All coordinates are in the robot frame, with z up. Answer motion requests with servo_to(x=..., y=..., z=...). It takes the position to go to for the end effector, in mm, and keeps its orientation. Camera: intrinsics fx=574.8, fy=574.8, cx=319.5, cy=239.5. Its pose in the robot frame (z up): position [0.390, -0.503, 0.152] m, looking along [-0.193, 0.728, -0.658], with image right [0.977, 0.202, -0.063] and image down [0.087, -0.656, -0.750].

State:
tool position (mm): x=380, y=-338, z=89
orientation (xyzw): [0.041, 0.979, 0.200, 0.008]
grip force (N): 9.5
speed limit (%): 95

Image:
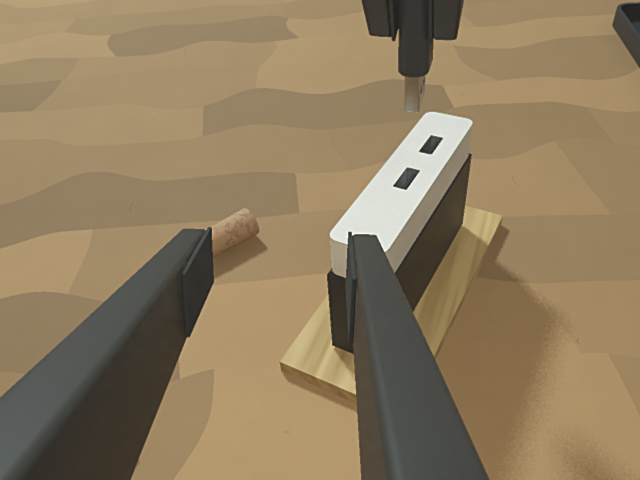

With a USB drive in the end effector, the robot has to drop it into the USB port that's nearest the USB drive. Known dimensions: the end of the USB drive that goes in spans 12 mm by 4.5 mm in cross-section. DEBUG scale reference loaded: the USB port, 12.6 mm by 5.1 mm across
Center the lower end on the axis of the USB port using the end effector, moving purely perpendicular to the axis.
servo_to(x=379, y=-342, z=89)
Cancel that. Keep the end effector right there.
servo_to(x=380, y=-338, z=89)
